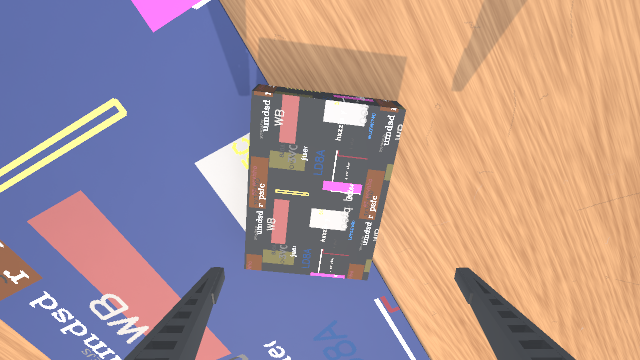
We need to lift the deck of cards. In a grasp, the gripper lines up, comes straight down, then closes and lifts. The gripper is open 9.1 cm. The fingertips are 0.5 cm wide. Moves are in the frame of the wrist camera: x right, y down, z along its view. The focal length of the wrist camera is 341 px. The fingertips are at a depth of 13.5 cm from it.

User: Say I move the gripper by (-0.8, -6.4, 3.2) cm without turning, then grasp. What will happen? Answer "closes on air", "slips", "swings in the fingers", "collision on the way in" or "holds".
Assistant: holds
